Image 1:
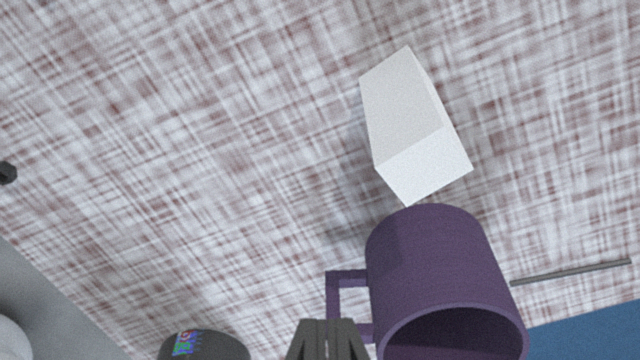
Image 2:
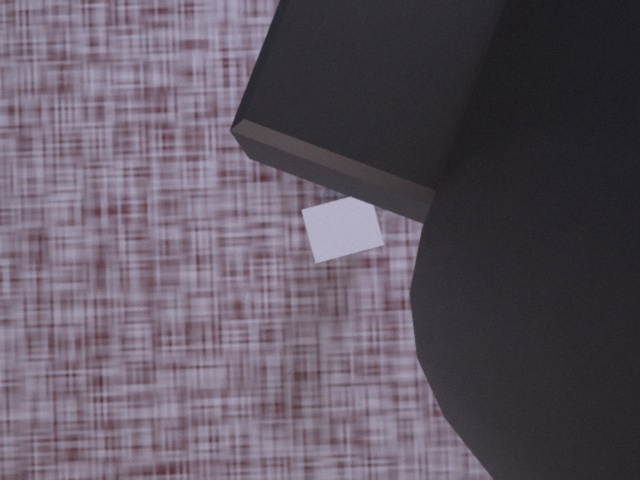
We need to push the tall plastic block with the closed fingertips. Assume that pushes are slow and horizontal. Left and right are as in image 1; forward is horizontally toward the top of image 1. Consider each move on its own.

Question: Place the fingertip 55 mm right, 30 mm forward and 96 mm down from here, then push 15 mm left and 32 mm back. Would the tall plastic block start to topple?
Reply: Yes.

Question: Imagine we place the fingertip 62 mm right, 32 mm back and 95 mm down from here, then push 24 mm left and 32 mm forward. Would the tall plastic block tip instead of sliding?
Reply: Yes

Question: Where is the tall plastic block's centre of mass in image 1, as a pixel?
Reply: (406, 116)
